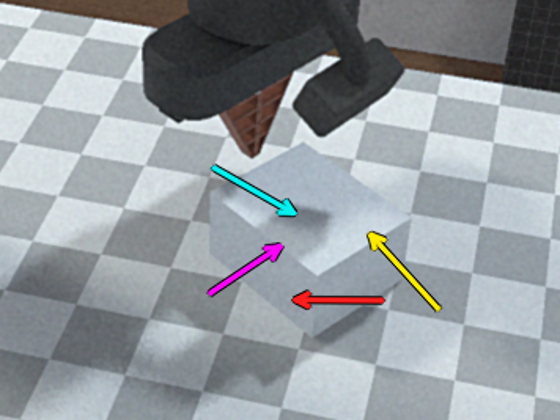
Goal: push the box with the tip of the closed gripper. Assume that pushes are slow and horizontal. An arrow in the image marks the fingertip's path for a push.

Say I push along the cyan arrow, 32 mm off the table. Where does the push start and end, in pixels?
From (214, 168) to (293, 213)

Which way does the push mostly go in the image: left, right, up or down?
right

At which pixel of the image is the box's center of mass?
(307, 236)

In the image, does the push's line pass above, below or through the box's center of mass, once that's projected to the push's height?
Through it

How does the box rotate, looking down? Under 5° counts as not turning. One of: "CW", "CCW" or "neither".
neither
